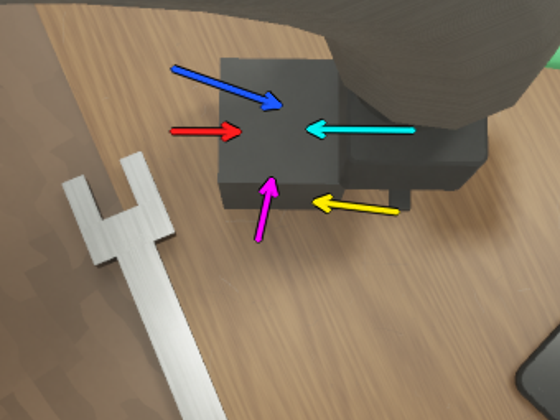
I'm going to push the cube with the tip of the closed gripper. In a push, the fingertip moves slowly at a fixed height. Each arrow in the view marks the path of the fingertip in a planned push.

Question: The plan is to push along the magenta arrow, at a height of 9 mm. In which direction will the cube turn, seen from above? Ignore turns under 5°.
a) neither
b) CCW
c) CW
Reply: a
